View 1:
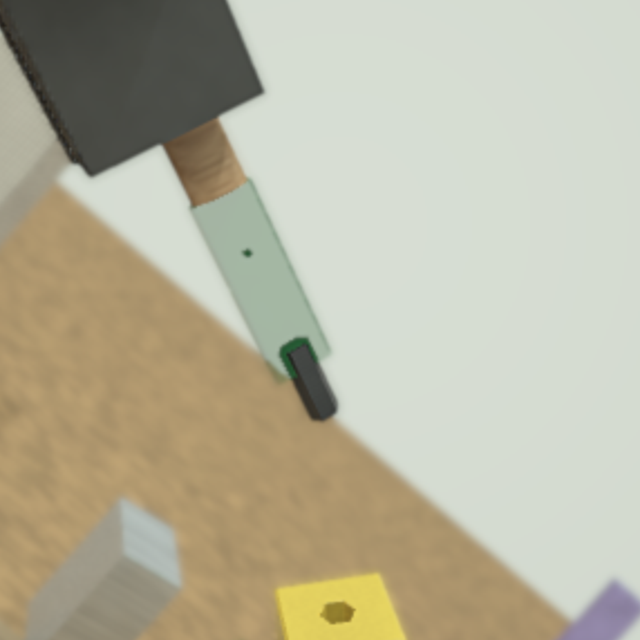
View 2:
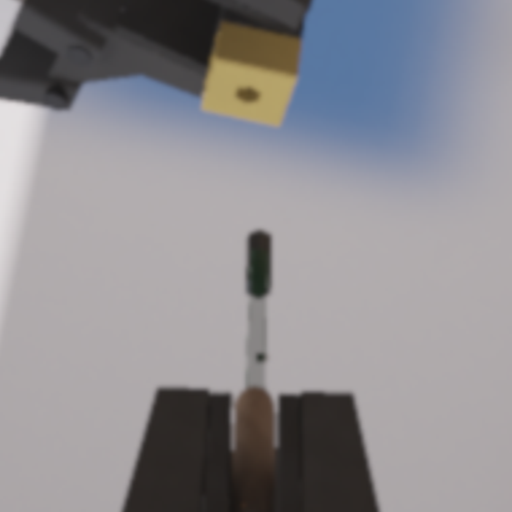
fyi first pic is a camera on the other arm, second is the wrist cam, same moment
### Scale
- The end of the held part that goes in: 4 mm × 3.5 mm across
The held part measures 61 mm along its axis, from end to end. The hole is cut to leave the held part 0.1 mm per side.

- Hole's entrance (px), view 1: (337, 611)
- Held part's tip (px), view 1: (325, 413)
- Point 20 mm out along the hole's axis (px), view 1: (333, 460)
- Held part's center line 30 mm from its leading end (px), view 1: (216, 185)
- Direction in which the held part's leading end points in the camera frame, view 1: [0.39, 0.88, 0.29]
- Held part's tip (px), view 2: (259, 239)
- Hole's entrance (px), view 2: (247, 95)
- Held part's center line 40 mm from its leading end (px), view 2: (252, 491)
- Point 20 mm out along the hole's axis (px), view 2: (229, 209)
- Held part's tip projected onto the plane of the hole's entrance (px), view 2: (278, 102)
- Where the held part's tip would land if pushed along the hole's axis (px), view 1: (330, 585)

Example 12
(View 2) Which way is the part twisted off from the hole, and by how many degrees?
Counterclockwise, 11°

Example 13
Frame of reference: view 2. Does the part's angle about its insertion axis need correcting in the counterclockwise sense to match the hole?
No.

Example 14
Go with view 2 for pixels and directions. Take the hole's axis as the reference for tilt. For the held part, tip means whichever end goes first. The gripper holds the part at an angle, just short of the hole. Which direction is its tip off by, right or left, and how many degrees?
Left, 4 degrees

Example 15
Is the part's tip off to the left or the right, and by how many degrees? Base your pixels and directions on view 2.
The left, 4°

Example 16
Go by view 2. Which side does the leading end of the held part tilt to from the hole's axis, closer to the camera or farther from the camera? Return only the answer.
Farther

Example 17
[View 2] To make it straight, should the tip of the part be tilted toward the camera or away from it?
The tip should be tilted 21° toward the camera.

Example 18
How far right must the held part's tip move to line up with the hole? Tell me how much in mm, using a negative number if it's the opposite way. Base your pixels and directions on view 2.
-4.9

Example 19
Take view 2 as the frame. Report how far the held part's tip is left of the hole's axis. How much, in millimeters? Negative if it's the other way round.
-4.9

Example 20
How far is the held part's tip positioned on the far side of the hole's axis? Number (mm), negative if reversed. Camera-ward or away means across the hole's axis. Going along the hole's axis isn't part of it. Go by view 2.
0.7

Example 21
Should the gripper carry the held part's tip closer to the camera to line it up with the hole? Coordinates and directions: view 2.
Yes

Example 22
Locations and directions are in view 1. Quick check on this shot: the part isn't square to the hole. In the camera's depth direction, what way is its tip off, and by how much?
Away from the camera, 2°

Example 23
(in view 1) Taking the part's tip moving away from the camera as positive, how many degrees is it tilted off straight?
2°
